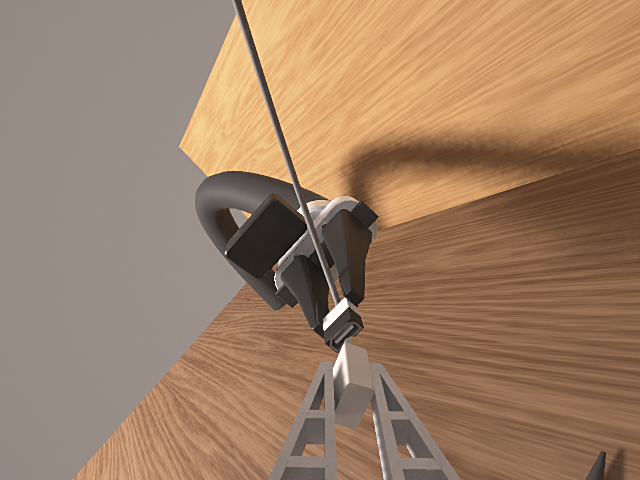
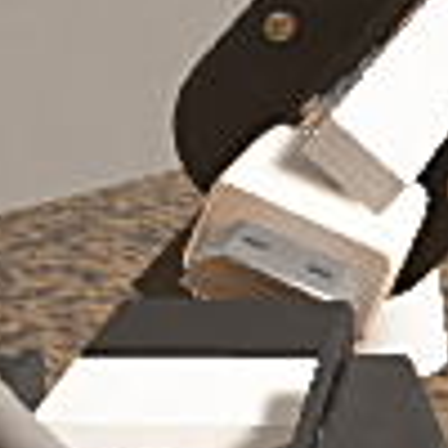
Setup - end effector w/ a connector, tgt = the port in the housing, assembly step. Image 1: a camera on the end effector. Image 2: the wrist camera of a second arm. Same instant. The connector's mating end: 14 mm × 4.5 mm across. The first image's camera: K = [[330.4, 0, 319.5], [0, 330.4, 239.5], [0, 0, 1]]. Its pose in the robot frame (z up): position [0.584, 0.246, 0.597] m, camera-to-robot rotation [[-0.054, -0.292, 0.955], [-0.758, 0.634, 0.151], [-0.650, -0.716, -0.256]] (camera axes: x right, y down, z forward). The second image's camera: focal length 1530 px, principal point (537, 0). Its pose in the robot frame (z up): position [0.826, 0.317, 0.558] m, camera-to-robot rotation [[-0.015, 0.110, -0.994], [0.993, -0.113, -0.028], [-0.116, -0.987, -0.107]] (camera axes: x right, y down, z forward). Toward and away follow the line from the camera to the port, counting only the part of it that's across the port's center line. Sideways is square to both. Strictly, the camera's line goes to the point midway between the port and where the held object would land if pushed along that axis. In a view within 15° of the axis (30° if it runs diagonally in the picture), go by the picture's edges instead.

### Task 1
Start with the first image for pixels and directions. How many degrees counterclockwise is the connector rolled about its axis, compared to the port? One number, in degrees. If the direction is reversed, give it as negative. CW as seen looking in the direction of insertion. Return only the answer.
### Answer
23
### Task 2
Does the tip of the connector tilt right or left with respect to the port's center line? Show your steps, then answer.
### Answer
Tip at (346, 349)
30 mm back along its center line: (352, 405)
If it were straight, that would be at (355, 402)
The difference has a component of 3.5 px left
At about 3.03 px/mm, that's 3.5 / 3.03 = 1.2 mm
Its tail end leans asin(1.2 / 30) = 2° that way, so its tip points right
Answer: right
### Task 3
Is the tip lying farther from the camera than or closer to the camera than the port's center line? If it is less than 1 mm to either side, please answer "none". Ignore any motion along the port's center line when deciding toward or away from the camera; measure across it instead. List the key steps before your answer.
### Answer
The first image: tip at (346, 349), port at (344, 335)
The second image: tip at (265, 297), port at (238, 349)
Let g be the gap along the axis, d the offset away from the first image's camera, and s the offset to the right in the first image
s ≈ -0.1 mm
In the first image it looks 5.7 mm out along the axis: 0.52 g + 0.86 d = 5.7
In the second image it looks 4.7 mm out along the axis: 0.42 g - 0.38 d - 0.83 s = 4.7
Solving: g = 11.0 mm, d = 0.0 mm
Answer: none
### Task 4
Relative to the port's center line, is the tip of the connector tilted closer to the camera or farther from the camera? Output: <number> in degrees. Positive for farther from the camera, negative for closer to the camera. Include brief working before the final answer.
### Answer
If it were straight, the connector would be seen about 33° from end-on
It's seen about 36° from end-on
Its tail end leans 36 - 33 = 3° farther from the camera, so its tip points closer to the camera
Answer: -3
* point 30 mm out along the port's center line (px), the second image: (301, 228)
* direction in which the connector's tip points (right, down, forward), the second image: [-0.07, 0.15, -0.99]
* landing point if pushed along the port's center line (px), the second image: (238, 348)
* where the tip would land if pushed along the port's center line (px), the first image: (344, 335)
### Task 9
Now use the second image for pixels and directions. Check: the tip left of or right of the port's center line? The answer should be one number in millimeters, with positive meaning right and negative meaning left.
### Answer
0.0
